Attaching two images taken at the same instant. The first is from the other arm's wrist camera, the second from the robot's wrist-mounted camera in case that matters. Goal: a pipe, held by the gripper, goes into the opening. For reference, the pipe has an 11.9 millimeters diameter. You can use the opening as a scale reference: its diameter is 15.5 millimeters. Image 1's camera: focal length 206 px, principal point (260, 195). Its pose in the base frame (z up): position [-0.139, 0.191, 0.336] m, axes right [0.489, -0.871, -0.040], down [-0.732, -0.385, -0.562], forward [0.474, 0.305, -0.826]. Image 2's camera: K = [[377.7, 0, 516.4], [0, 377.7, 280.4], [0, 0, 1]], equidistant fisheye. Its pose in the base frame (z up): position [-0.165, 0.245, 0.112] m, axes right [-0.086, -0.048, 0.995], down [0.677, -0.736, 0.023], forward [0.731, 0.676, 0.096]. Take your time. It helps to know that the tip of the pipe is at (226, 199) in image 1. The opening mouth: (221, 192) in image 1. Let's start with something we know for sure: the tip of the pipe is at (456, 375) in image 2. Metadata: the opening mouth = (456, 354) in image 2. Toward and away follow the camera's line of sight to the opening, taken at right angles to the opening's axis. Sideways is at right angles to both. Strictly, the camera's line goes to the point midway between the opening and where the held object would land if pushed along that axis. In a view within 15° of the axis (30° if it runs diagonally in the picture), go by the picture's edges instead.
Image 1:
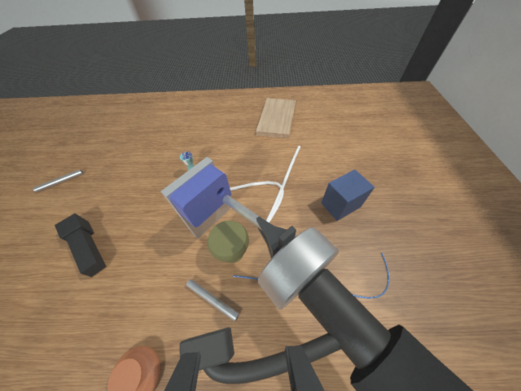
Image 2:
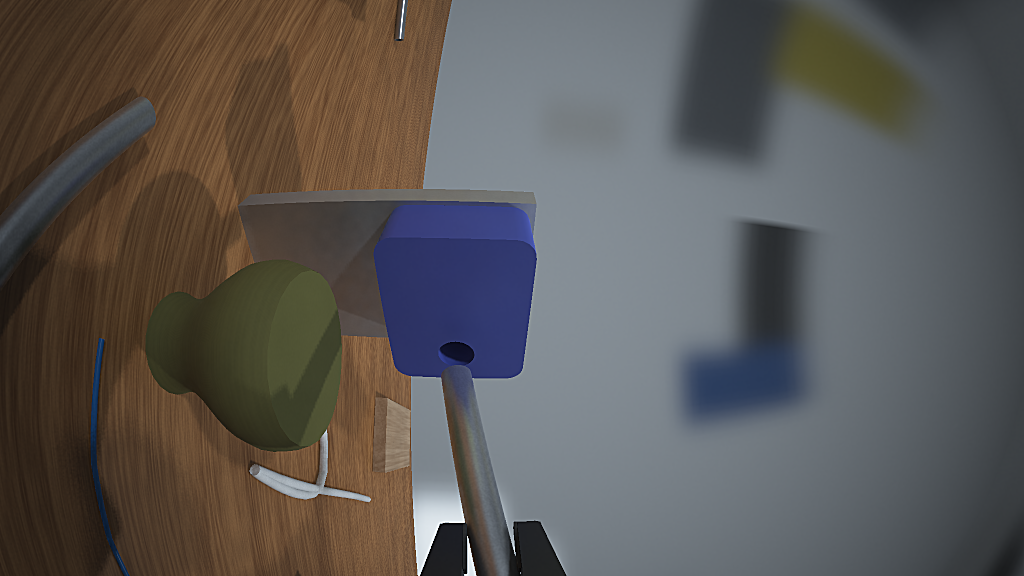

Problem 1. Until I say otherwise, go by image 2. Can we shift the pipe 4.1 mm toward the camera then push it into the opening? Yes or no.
No. That move goes the wrong way. Swing the pipe's tail end 10.0° left and 2.3° away from the camera, pivoting on its tip. Shift the pipe 4.1 mm away from the camera. Then slide it straight in.
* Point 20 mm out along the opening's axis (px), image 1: (231, 199)
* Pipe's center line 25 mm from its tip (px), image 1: (238, 207)
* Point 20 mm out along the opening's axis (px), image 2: (453, 391)
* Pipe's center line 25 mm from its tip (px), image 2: (465, 428)
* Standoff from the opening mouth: 14.9 mm
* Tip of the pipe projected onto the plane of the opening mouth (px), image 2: (457, 348)
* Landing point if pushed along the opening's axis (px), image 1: (218, 193)
